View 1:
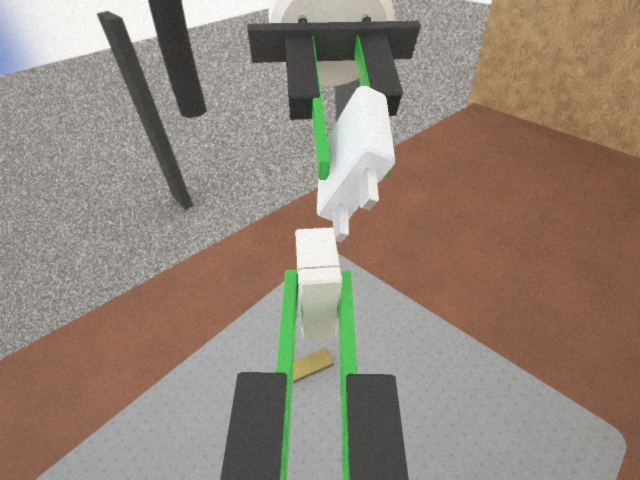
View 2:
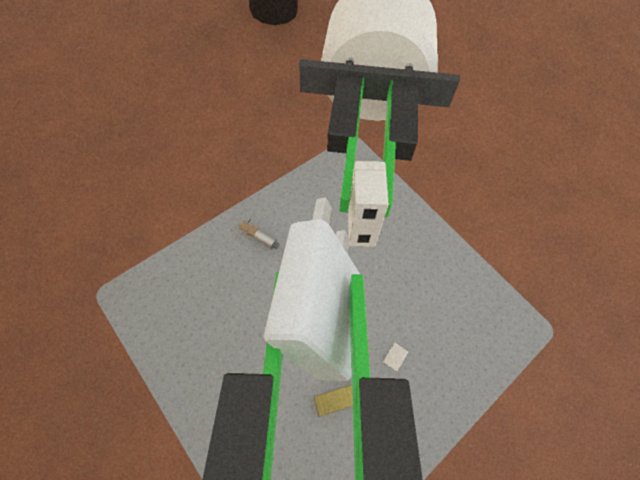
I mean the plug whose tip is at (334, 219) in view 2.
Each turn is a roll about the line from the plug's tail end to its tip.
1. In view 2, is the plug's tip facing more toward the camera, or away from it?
Away
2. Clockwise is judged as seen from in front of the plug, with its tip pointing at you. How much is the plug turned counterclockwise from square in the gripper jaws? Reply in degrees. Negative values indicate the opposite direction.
-24
